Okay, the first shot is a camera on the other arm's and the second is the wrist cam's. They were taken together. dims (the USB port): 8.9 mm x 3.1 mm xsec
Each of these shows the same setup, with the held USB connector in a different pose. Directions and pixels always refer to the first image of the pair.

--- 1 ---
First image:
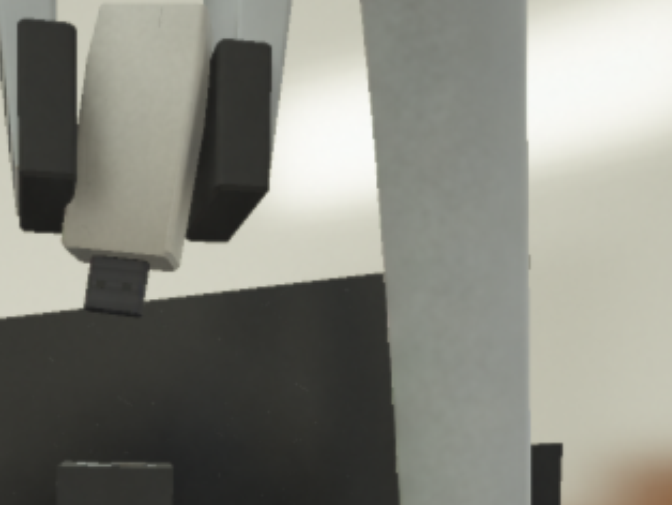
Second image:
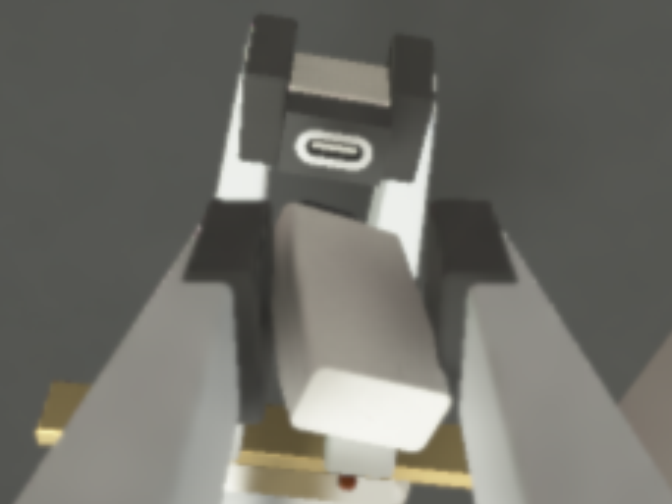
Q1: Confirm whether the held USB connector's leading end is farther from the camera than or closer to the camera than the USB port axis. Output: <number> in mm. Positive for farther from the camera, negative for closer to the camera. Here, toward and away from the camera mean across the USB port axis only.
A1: 1
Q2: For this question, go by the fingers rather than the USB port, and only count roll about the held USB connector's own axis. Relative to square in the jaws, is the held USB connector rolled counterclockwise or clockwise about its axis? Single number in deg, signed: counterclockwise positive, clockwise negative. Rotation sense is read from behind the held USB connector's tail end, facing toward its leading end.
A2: -23
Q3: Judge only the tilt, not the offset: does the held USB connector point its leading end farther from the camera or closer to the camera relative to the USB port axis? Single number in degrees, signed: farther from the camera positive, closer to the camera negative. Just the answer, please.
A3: 0
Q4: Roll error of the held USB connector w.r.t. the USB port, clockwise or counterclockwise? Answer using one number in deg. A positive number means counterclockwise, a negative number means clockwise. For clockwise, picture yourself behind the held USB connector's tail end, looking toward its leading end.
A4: -14

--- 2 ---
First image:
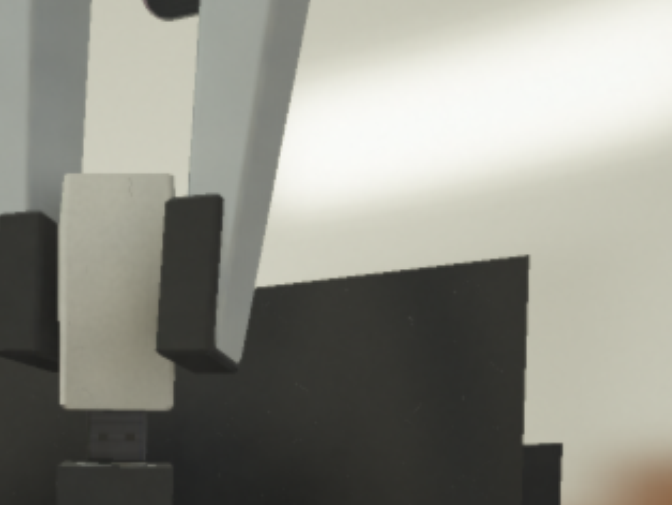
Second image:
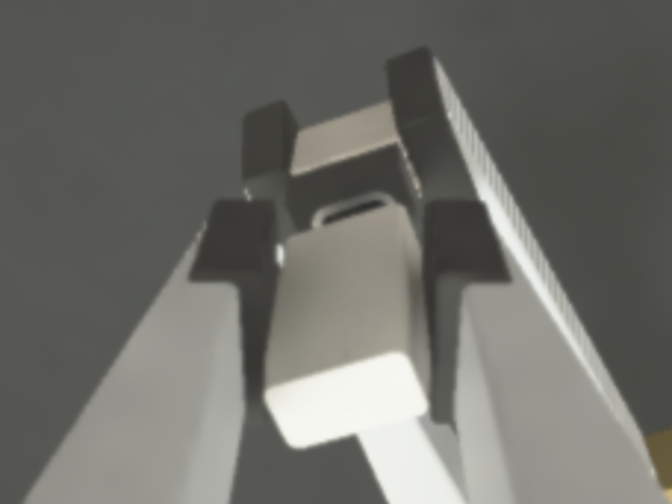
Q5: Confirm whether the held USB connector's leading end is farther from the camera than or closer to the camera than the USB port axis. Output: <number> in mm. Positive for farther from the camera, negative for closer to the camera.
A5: 0
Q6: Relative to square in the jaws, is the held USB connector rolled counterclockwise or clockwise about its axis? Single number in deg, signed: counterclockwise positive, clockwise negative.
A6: 21
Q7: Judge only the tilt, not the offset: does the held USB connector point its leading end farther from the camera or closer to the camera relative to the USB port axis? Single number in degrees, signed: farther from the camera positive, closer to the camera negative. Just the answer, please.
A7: 0
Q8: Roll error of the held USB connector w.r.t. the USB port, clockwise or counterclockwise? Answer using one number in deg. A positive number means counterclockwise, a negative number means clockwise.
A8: 0

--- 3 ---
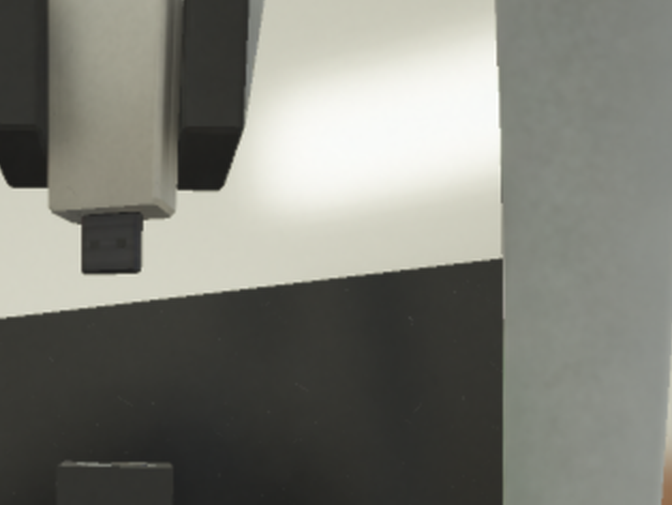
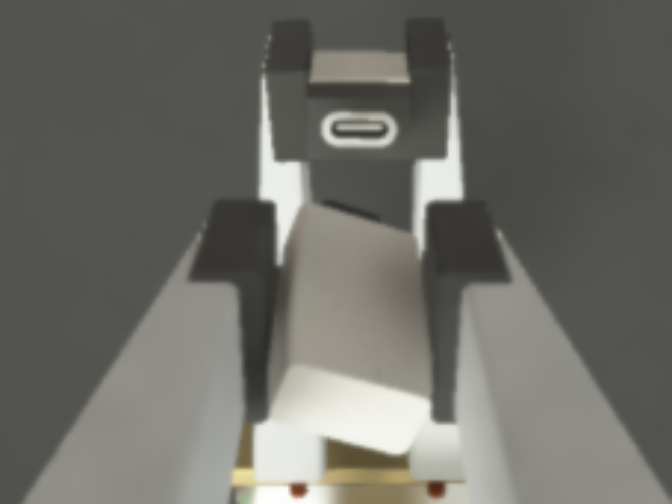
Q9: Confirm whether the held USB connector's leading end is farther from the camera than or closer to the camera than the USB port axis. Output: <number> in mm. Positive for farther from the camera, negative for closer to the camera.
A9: -2
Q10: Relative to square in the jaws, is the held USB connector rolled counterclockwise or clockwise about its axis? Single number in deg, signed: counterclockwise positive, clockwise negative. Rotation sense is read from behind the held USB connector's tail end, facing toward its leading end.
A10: -20
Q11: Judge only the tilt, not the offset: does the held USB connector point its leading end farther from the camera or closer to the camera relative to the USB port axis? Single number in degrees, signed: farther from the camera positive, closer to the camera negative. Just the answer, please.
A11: 4
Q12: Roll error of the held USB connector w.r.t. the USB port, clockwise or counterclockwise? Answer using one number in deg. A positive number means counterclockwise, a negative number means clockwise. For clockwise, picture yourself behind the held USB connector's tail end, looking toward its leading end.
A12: -20

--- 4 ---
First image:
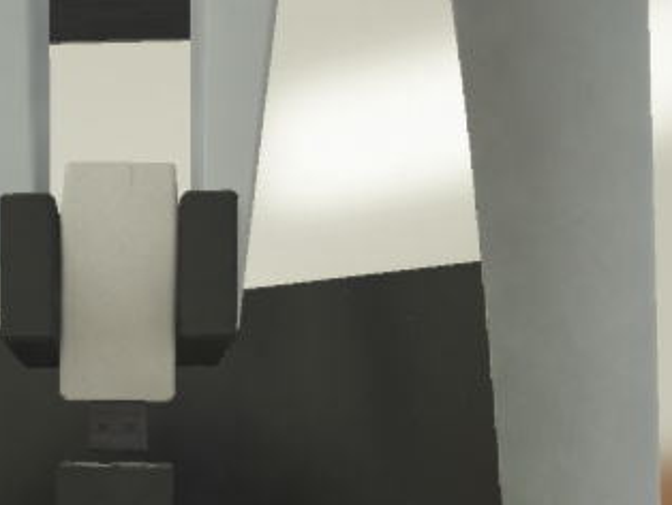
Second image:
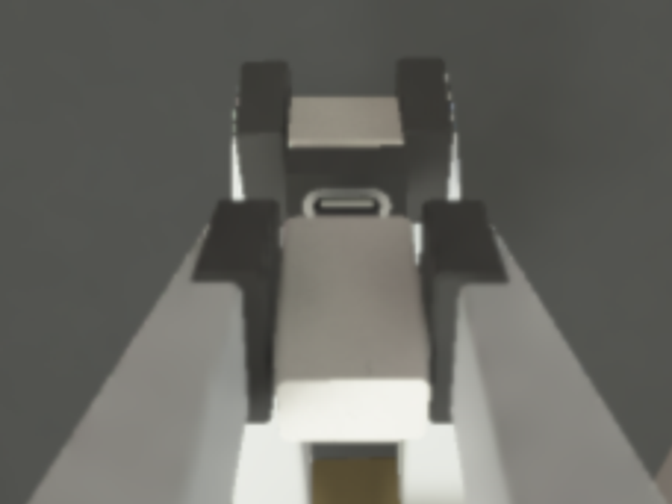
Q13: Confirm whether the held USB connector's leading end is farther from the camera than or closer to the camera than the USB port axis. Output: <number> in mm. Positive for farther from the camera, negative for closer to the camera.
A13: 0
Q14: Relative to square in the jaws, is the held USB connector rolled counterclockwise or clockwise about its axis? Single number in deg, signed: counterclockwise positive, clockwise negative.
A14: 0
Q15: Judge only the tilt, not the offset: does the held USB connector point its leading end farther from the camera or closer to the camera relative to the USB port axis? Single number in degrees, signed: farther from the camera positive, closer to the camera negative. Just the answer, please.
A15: 0
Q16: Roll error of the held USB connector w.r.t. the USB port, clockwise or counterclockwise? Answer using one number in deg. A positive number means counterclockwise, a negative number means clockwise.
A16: 0
